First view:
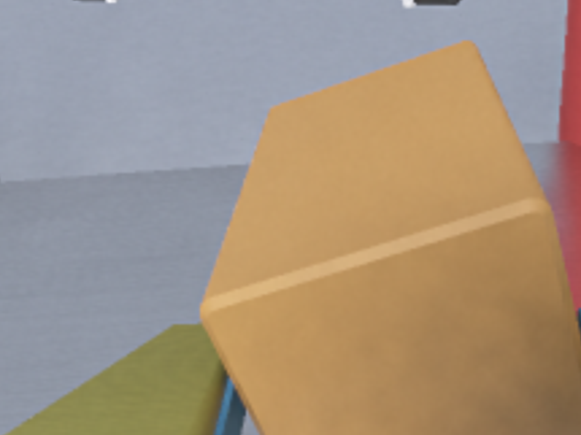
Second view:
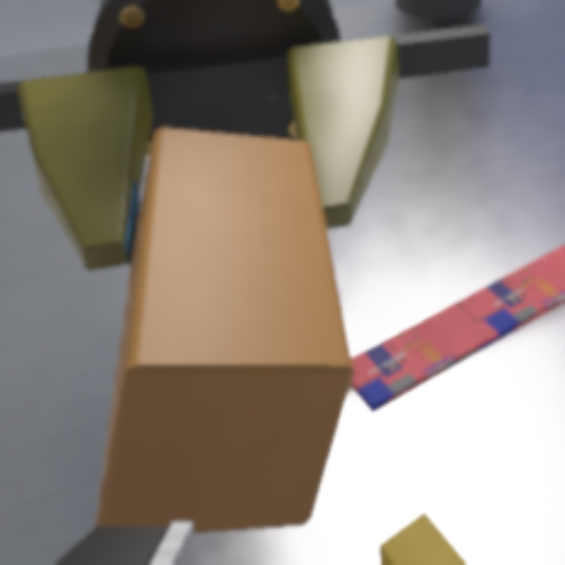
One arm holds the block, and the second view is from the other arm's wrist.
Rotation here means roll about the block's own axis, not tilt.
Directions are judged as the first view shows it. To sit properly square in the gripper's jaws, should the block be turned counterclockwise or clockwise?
clockwise
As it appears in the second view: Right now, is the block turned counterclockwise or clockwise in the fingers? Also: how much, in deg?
clockwise, 16.0°
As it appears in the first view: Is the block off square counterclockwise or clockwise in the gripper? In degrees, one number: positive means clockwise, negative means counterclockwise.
-16.0
